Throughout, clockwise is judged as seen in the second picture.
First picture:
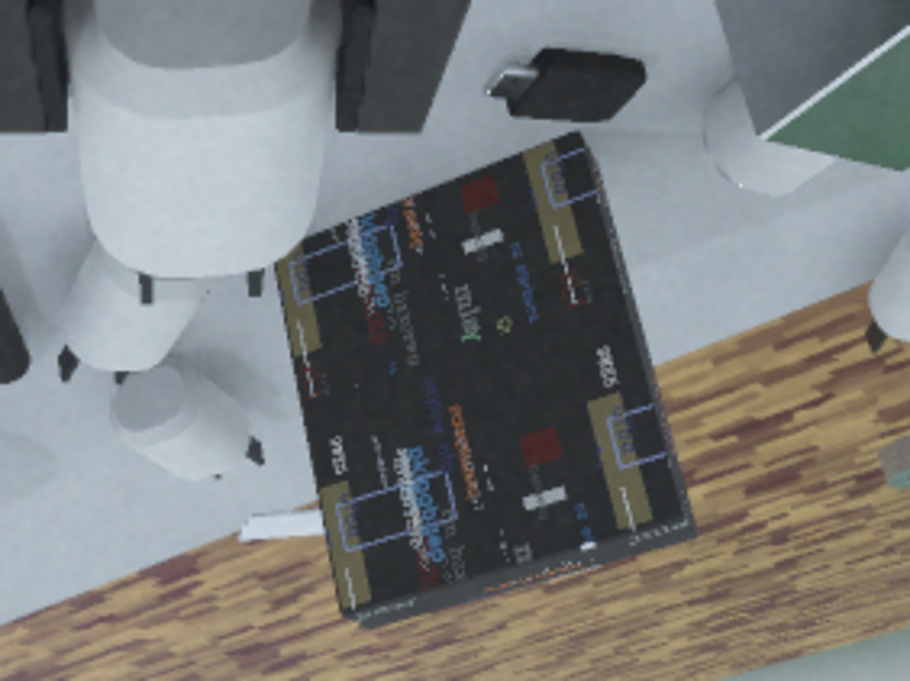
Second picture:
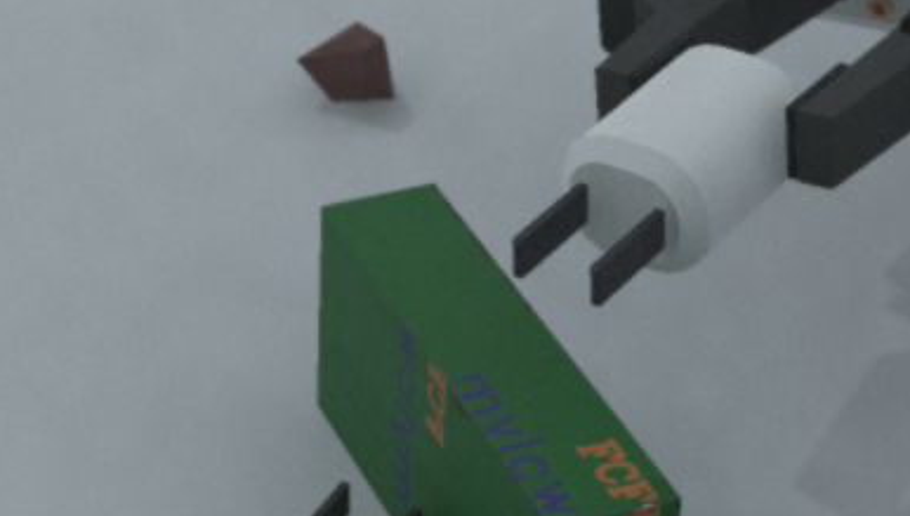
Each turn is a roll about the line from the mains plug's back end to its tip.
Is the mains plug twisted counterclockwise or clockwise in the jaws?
clockwise
